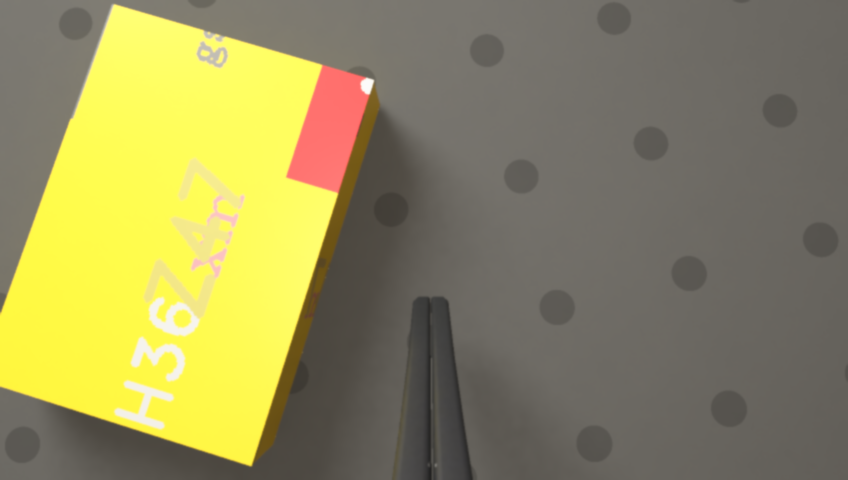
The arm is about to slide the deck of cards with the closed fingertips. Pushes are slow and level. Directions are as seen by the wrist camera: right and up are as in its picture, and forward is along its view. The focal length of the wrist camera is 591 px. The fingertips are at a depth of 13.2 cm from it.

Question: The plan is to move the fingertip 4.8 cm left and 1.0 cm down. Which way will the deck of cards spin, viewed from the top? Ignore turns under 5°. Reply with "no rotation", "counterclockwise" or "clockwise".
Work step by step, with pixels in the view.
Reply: The push goes from (430, 304) to (214, 350).
In the view, it goes mostly left.
The center of mass is at (195, 230). Projected to the push's height, it's at (190, 229).
The push's line passes below the center of mass.
Pushing left, below the center of mass, turns it clockwise.
Answer: clockwise
